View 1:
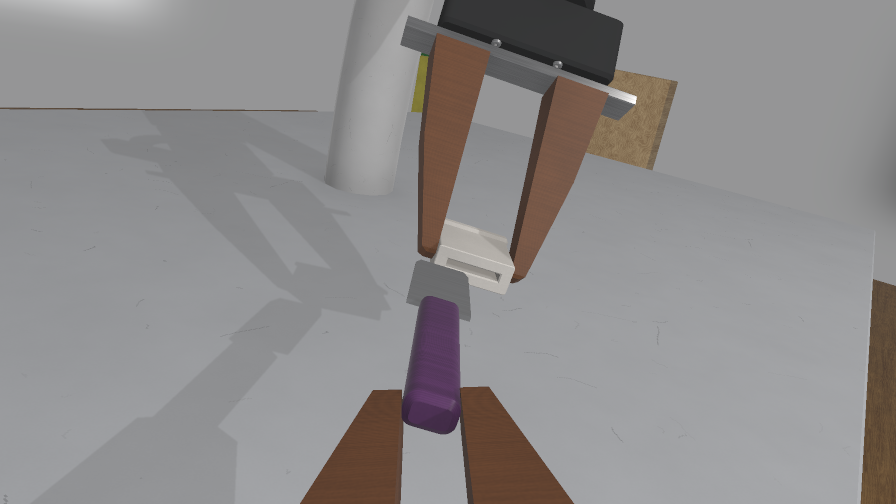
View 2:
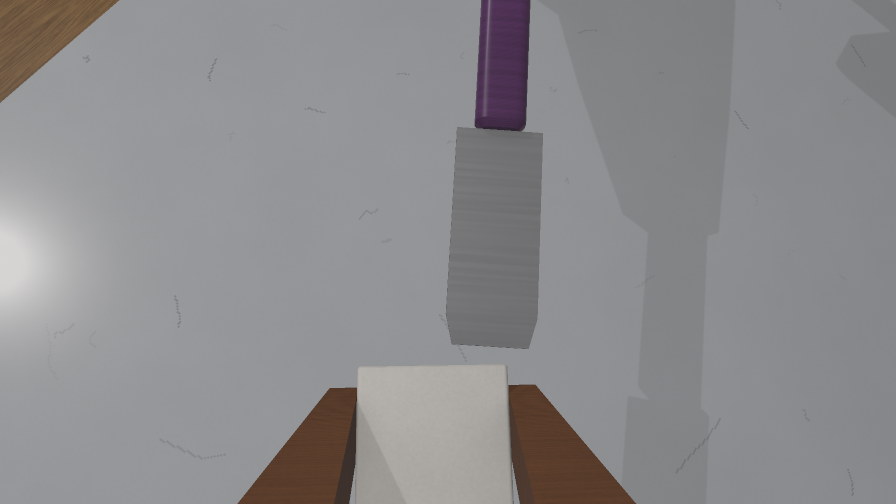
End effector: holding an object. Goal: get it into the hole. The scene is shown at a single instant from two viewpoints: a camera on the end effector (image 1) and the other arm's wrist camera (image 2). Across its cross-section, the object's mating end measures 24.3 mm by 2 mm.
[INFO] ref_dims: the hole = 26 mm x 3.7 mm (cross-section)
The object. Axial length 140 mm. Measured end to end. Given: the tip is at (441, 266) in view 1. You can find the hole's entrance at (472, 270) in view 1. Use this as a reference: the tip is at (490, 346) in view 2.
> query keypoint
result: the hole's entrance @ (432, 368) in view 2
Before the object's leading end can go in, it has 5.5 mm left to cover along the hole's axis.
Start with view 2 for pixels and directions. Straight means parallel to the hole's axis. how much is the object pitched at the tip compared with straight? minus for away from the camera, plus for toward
-4°

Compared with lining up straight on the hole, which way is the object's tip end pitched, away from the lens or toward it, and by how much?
Away from the lens, 4°

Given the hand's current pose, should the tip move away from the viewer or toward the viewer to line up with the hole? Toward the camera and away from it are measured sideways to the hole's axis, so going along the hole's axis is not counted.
toward

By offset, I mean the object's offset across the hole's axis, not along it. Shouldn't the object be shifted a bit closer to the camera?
Yes

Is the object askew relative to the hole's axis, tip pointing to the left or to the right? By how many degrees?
left, 5°

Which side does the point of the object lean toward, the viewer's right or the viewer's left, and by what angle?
The viewer's left, 5°

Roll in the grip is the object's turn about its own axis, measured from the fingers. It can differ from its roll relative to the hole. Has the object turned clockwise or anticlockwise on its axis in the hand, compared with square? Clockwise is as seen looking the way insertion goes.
clockwise

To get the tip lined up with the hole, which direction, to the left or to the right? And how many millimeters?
left, 15 mm

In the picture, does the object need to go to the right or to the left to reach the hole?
It needs to go to the left.
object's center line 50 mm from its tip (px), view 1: (439, 301)
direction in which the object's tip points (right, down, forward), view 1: [0.02, -0.23, 0.97]
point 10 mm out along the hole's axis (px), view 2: (431, 330)
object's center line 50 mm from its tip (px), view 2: (498, 166)
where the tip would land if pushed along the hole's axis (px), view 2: (490, 367)
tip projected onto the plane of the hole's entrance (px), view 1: (441, 262)

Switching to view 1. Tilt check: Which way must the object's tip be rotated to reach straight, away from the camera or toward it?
The tip must be rotated 6° toward the camera.

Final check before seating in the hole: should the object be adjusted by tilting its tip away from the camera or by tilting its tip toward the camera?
It should be adjusted by tilting its tip 6° toward the camera.
